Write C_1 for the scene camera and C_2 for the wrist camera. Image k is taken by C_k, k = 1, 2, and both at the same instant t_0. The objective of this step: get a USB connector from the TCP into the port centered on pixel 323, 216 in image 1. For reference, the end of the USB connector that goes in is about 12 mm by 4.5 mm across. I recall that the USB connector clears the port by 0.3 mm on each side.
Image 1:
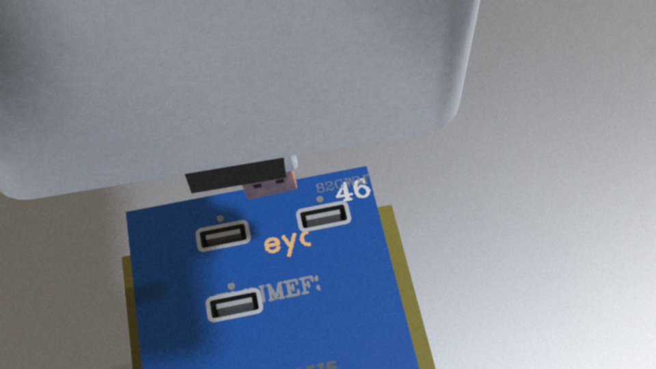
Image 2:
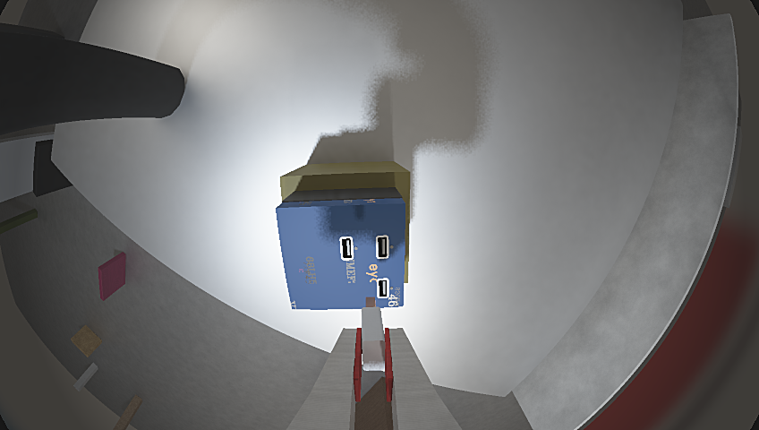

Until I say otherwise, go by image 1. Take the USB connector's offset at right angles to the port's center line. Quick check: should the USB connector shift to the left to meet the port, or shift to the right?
It should shift to the right.
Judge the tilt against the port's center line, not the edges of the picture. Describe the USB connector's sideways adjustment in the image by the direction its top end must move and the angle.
Right, 5°
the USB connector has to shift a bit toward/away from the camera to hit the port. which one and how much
away, 10 mm
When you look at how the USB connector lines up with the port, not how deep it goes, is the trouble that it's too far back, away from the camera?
No
